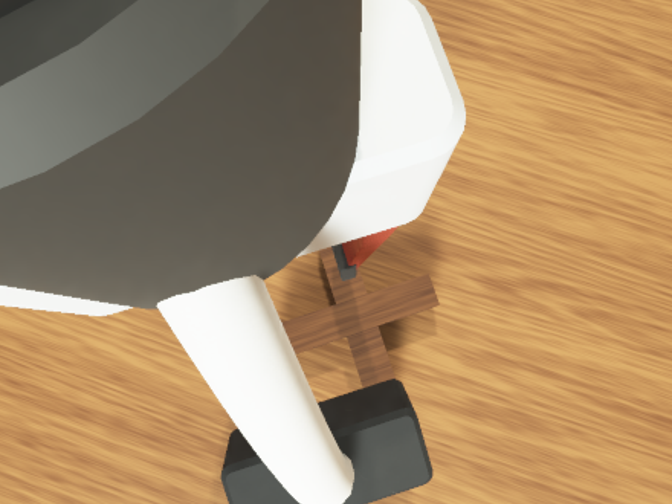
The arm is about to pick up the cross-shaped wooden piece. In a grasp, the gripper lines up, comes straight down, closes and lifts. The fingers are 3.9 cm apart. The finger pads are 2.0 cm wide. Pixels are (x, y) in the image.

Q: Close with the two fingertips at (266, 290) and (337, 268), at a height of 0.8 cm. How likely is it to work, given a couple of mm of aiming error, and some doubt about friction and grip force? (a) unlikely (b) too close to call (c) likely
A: a
